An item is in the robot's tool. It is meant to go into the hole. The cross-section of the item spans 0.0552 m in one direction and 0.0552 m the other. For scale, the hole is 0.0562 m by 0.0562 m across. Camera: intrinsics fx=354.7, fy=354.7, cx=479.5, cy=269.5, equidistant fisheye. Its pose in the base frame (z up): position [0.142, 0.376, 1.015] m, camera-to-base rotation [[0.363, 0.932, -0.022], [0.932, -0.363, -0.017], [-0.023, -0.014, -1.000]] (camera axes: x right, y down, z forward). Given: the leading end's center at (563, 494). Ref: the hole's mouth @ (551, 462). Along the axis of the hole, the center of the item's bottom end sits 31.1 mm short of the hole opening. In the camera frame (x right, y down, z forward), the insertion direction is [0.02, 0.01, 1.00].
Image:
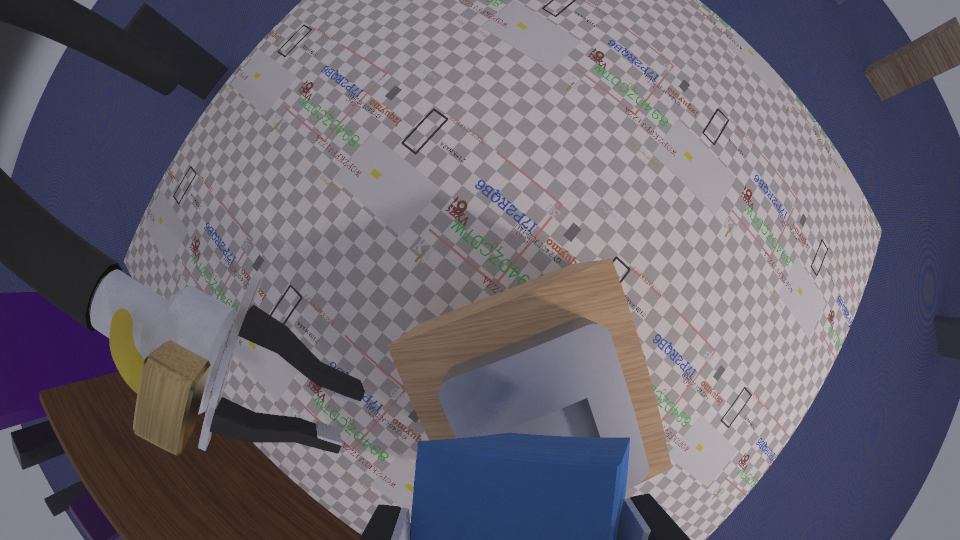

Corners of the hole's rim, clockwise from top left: (482, 437), (587, 397), (613, 480), (518, 516)
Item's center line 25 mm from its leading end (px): (549, 508)
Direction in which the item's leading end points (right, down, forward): [0.42, 0.37, 0.83]
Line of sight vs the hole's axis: 32°
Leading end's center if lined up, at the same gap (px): (562, 495)
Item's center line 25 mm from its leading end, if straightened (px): (574, 529)
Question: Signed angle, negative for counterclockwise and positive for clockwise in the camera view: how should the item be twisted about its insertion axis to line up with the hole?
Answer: -21°
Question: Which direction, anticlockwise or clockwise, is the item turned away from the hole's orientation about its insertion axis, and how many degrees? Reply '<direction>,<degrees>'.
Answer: clockwise,21
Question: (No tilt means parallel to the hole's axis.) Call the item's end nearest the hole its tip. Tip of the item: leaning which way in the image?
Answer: Right
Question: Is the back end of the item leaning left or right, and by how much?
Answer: Left, 15°
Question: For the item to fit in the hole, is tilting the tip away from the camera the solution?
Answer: No
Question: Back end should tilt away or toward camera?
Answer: away
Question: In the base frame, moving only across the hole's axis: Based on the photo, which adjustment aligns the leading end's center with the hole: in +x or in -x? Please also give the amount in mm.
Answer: 0.1 mm +x
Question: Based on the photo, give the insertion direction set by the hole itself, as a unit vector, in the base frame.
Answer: [0.00, 0.00, -1.00]
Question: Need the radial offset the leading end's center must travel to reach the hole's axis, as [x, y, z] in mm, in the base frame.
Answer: [0.1, -0.2, 0.0]
